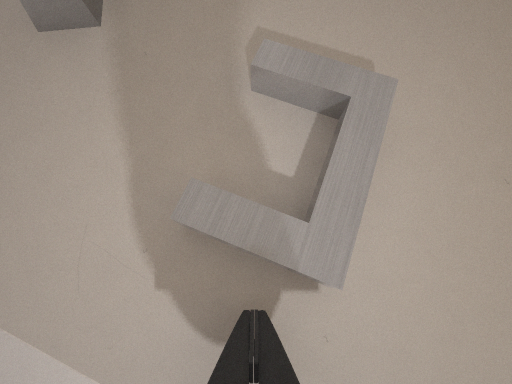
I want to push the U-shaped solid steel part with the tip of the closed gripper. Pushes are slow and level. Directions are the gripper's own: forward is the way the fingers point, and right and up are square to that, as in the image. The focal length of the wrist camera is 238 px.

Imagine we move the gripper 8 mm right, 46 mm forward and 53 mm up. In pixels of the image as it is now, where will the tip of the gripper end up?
[267, 202]

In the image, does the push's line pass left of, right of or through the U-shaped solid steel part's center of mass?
Left of it

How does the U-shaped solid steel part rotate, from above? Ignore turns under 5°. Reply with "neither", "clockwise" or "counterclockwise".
clockwise

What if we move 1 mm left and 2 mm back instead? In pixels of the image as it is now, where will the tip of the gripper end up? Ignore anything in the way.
[253, 322]
